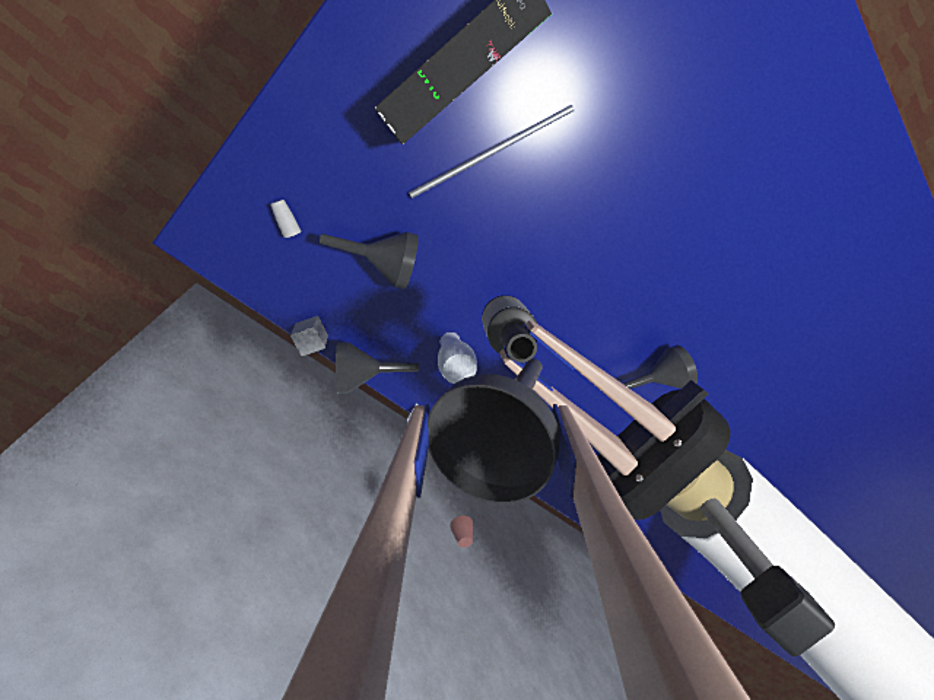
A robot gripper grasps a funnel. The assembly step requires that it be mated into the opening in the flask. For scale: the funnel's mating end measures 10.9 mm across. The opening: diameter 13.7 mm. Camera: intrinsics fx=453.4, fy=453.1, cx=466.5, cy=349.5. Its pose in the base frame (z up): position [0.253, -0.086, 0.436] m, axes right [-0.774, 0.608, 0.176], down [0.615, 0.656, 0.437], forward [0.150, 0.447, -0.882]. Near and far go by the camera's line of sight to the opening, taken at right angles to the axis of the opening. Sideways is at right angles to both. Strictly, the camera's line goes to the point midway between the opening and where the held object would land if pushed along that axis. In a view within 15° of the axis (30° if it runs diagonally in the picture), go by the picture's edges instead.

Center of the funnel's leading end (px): x=534, y=366
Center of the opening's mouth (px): x=522, y=348
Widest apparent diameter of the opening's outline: 24 px
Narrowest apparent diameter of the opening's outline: 22 px
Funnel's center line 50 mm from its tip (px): x=508, y=409
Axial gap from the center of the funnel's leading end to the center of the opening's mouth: 21.8 mm
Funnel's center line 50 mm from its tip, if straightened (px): x=557, y=406
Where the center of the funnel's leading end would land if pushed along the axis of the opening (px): x=526, y=353
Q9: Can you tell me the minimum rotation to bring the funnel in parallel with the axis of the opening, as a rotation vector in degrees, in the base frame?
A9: [-12, -20, -4]
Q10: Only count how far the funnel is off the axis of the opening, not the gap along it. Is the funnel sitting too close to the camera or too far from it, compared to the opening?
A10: Too far
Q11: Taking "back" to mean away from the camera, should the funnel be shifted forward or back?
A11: forward
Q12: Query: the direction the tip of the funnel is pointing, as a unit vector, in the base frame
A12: [-0.35, 0.37, -0.86]
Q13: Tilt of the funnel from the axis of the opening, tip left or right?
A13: Right
